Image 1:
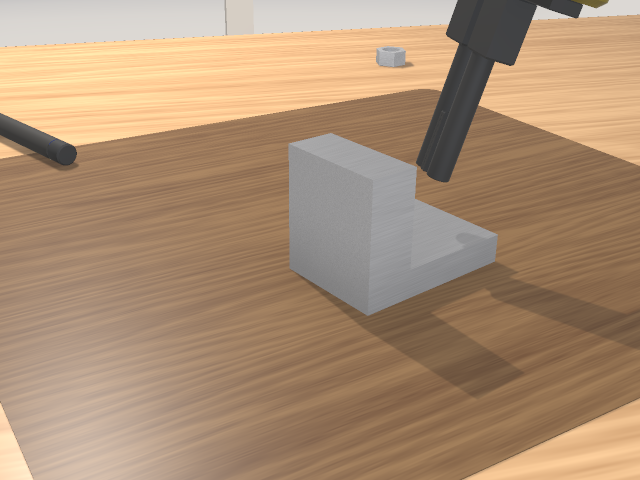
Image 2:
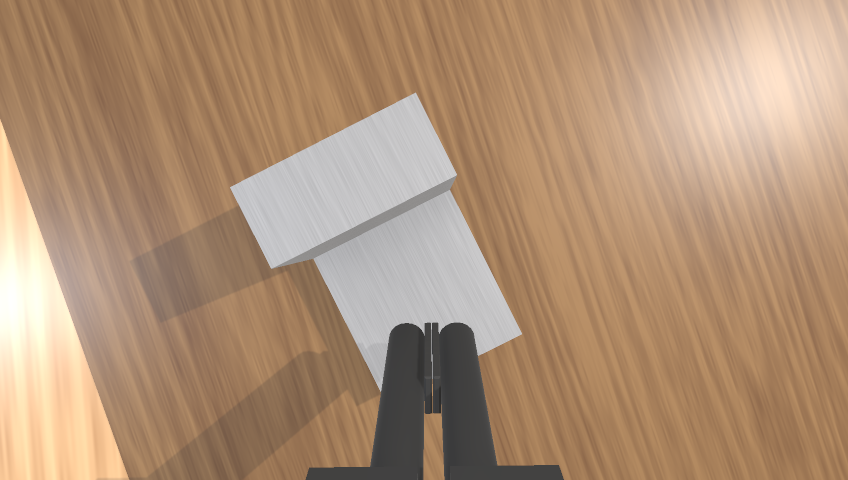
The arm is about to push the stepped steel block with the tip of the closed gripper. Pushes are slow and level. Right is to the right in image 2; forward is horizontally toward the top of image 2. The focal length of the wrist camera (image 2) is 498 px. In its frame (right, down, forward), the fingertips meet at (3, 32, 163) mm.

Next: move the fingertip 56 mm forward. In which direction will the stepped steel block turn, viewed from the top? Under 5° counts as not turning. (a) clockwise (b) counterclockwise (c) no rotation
b
